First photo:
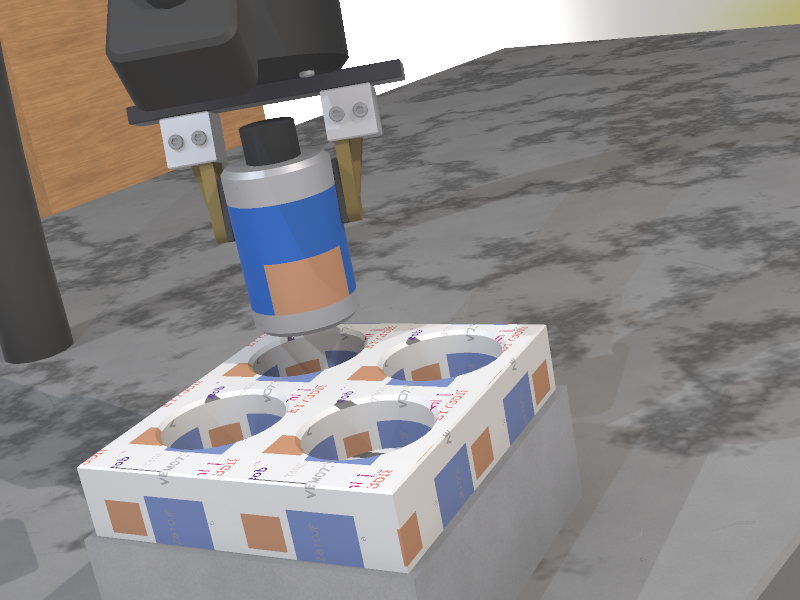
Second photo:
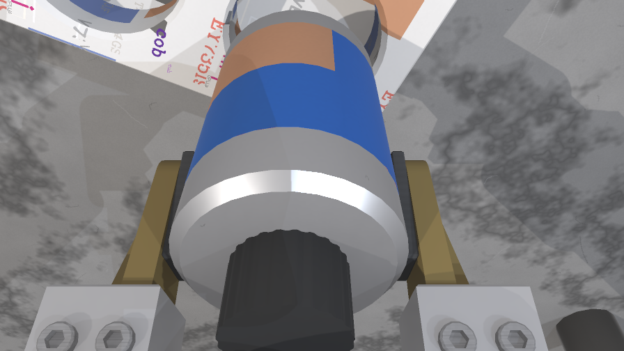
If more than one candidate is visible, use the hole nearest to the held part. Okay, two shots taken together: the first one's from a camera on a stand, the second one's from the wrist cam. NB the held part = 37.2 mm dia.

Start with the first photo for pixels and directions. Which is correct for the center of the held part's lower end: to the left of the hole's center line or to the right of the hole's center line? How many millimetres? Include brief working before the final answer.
Leading end at (308, 318), hole at (307, 351)
Gap along the axis ≈ 10.1 mm
Pushed straight in, it lands at (314, 345)
Its miss has a component of 7.9 px right
Scale that way ≈ 2.86 px/mm
Offset = 7.9 / 2.86 = 2.8 mm
Answer: Right, 2.8 mm
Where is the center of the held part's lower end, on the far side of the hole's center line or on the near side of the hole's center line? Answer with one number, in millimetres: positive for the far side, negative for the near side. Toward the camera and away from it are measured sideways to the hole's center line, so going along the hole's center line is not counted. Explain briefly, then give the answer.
The first photo: leading end at (308, 318), hole at (307, 351)
The second photo: leading end at (297, 80), hole at (305, 42)
Let g be the gap along the axis, d the offset away from the first photo's camera, and s the offset to the right in the first photo
s ≈ 2.8 mm
In the first photo it looks 11.2 mm out along the axis: 0.94 g + 0.34 d = 11.2
In the second photo it looks 9.1 mm out along the axis: 0.42 g + 0.88 d + 0.2 s = 9.1
Solving: g = 10.2 mm, d = 4.9 mm
Answer: 4.9
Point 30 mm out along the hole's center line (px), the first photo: (289, 270)
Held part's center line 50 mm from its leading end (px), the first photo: (278, 181)
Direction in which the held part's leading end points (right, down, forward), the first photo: [0.18, 0.93, 0.31]
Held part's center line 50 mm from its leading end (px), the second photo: (290, 231)
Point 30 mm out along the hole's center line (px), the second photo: (303, 105)
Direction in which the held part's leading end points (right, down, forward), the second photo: [0.00, -0.66, 0.75]
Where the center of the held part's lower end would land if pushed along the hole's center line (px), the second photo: (298, 61)
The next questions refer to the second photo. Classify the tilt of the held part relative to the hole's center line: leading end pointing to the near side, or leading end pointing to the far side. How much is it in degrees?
0°
